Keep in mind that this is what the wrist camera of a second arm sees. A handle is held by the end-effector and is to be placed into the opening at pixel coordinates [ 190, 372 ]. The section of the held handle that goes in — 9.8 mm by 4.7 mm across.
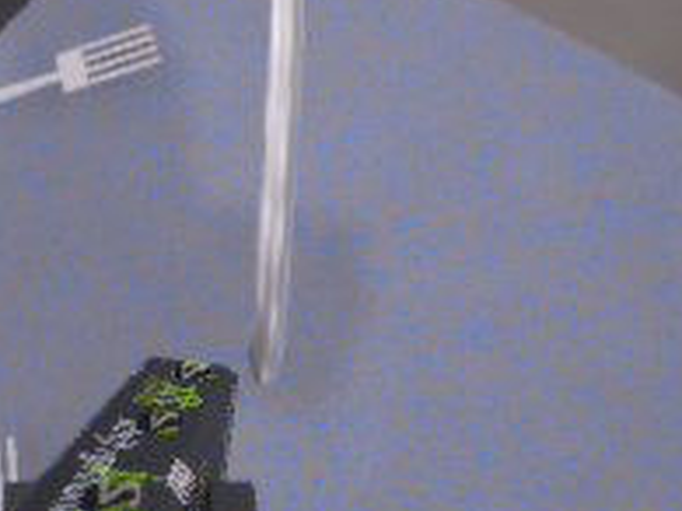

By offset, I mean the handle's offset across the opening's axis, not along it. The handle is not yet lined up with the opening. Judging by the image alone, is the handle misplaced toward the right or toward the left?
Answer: Toward the right

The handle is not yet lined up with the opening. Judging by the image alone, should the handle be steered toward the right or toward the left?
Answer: Toward the left

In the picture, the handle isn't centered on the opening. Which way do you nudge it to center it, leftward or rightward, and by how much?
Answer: Leftward, 12 mm

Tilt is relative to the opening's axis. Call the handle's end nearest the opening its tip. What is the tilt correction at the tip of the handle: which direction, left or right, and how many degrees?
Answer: Left, 2°
